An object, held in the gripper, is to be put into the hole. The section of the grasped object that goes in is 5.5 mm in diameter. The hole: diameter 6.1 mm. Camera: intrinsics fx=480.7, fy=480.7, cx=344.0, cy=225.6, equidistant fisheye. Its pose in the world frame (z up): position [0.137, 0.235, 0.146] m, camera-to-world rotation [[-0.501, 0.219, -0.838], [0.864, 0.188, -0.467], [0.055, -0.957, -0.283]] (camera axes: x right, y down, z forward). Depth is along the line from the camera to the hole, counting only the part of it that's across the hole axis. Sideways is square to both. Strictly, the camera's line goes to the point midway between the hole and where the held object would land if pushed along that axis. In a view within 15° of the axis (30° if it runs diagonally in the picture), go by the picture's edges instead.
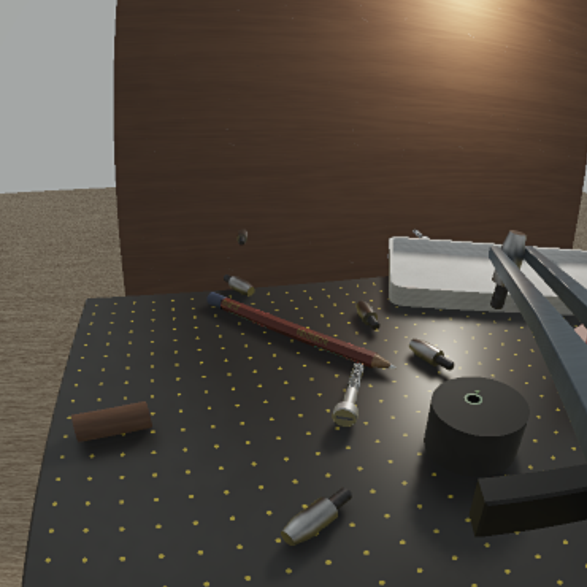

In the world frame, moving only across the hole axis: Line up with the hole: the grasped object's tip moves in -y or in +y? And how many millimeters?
0.8 mm -y
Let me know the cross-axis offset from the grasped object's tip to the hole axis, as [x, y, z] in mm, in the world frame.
[3.1, -0.8, 0.0]
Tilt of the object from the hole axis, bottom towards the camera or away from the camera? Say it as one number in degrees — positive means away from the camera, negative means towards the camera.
-3
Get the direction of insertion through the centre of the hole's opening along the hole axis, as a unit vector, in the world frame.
[0.00, 0.00, -1.00]
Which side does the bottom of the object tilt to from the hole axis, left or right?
left
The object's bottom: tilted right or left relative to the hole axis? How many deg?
6° left
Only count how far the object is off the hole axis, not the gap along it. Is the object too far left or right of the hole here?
right
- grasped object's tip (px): (496, 307)
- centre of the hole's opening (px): (473, 398)
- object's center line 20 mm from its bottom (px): (509, 261)
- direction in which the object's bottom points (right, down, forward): [-0.17, 0.95, 0.27]
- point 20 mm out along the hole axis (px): (482, 360)
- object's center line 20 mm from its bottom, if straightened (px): (504, 260)
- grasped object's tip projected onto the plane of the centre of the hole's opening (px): (477, 395)
